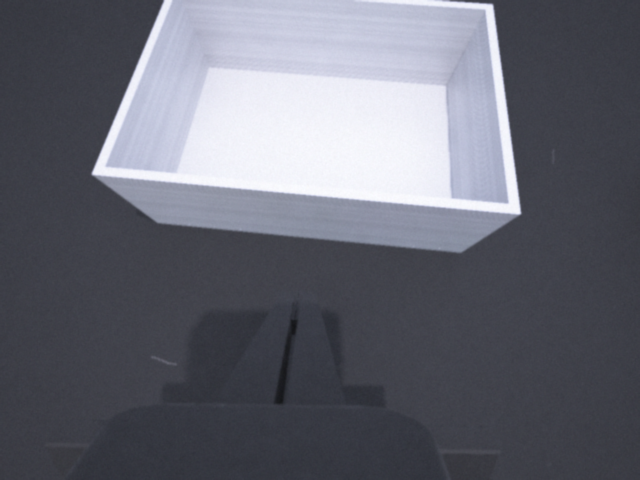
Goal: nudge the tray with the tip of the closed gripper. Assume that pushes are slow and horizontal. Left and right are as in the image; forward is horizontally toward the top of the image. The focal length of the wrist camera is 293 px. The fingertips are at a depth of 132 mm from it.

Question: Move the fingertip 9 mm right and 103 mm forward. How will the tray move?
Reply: It slides along with almost no turn.

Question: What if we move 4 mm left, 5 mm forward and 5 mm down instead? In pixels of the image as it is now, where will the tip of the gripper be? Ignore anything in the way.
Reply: [292, 288]

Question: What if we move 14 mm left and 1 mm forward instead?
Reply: [268, 294]

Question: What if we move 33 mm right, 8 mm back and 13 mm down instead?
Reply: [367, 317]

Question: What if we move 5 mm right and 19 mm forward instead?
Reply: [309, 256]
